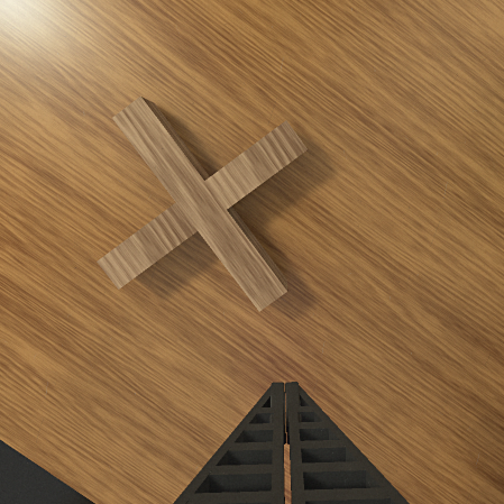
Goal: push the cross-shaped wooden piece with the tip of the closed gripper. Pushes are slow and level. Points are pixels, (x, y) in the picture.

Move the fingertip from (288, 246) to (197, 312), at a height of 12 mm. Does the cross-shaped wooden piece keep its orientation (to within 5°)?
No.
